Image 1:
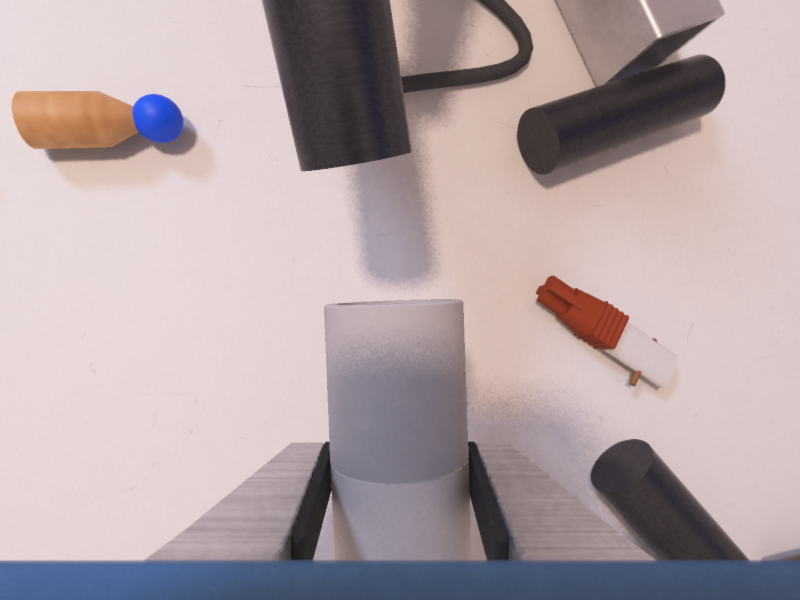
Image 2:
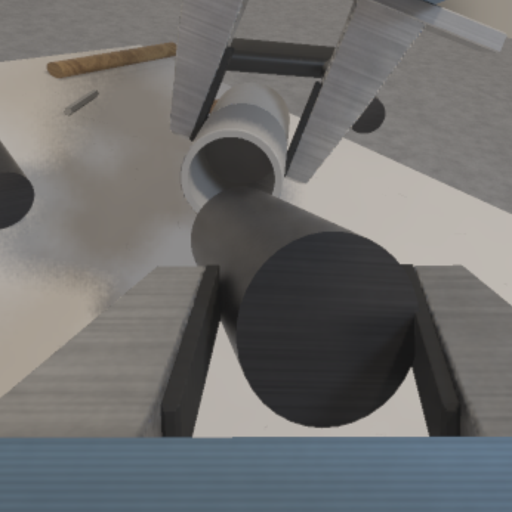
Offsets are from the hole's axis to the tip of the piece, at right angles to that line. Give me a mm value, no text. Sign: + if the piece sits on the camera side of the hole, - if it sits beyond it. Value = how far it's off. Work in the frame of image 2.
-2.3
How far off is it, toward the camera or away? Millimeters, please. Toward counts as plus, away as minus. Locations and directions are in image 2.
-2.3 mm
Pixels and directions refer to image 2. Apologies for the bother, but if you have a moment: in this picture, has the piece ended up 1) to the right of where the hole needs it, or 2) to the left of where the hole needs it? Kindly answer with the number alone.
1
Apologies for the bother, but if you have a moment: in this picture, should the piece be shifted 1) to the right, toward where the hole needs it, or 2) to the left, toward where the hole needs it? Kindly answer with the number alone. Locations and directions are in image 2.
2
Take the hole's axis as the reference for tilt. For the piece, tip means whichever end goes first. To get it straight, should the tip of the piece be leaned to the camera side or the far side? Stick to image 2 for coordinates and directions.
Lean it 18° to the camera side.
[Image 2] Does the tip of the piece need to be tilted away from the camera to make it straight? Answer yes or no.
no
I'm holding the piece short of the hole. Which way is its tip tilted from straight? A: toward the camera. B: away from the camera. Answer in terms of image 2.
B
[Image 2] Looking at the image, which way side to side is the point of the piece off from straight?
Left
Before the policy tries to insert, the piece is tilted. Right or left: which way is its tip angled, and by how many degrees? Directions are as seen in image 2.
Left, 9 degrees
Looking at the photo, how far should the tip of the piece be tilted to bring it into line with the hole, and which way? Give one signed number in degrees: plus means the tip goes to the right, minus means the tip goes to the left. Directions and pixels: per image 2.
9°
